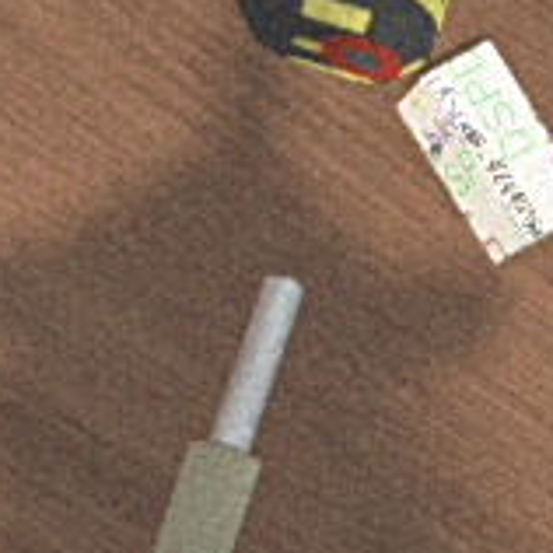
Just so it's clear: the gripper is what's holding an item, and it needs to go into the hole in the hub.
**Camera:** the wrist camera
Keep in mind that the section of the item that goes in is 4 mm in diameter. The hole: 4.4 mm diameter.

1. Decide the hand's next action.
It's lined up and straight, so push it straight in.
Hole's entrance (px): (361, 58)
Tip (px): (285, 279)
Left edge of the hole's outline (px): (339, 51)
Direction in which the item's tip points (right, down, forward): [0.33, -0.94, 0.05]
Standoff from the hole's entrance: 23 mm
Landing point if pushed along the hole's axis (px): (361, 59)
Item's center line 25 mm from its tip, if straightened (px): (202, 521)
